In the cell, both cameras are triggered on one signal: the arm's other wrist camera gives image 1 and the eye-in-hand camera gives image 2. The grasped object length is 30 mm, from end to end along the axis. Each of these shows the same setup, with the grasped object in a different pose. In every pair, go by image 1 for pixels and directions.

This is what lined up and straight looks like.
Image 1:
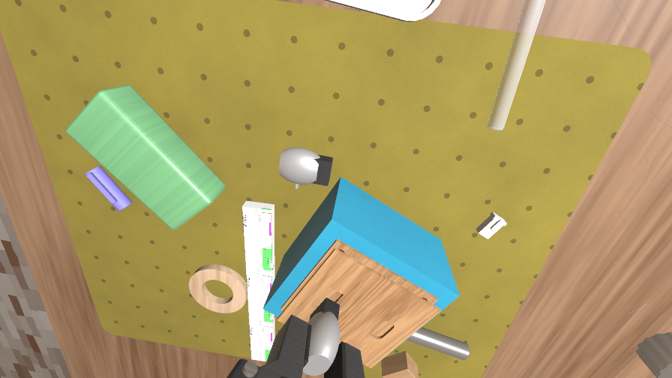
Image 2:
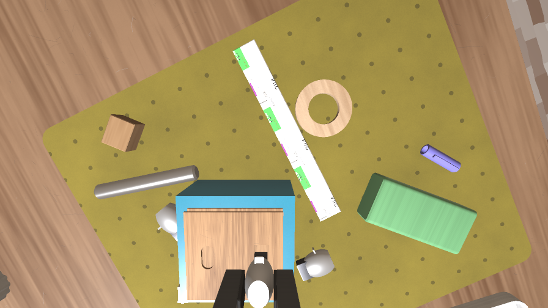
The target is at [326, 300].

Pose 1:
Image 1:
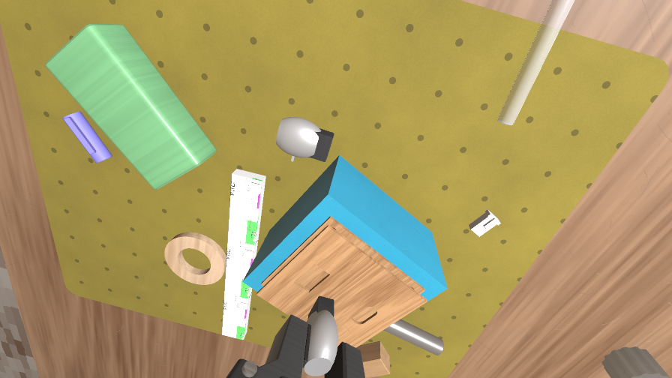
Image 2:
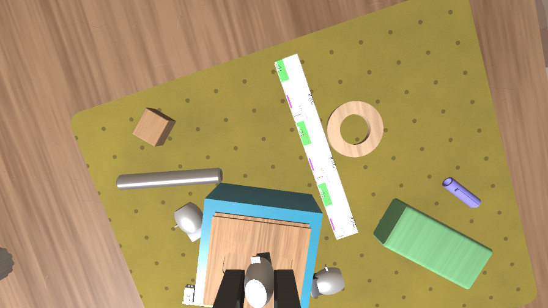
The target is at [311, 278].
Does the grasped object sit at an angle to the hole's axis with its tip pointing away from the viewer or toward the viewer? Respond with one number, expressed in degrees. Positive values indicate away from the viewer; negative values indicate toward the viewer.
-4
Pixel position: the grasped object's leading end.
[321, 306]
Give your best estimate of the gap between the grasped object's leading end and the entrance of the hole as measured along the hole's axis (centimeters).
0.54

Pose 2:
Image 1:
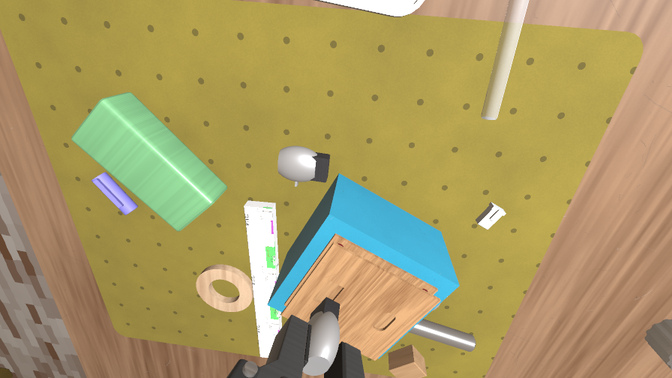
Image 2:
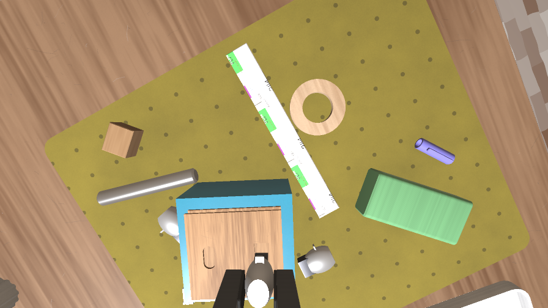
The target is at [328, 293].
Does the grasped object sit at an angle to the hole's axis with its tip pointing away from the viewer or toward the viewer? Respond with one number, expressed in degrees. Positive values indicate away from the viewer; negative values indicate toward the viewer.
-2
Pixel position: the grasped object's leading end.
[325, 308]
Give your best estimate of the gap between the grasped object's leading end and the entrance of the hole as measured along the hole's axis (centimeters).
0.99

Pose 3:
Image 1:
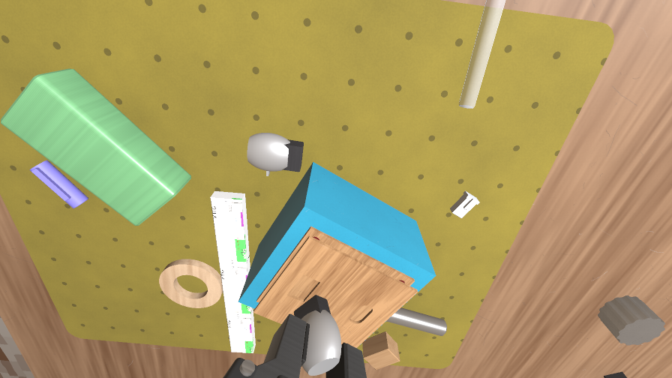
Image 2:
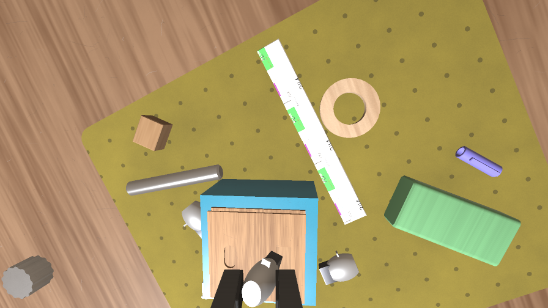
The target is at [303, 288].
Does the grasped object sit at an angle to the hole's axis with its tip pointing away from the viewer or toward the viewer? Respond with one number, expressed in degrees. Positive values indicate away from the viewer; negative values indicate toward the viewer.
-7
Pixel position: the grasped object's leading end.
[310, 304]
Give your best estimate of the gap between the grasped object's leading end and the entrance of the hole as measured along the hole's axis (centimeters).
0.67

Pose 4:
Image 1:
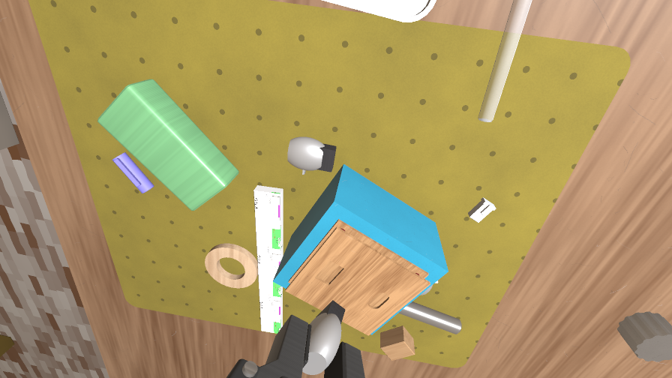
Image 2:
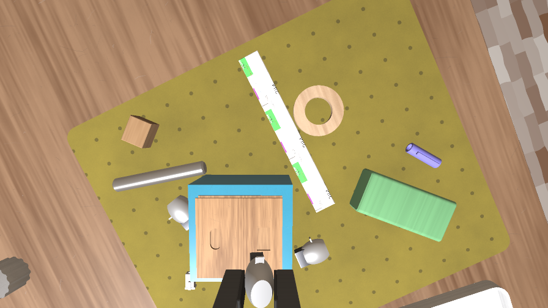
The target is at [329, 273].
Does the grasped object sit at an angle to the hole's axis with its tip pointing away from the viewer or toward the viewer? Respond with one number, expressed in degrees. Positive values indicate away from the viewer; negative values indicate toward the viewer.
6
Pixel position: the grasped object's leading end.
[330, 312]
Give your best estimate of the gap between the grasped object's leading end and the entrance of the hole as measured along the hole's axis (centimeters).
2.81
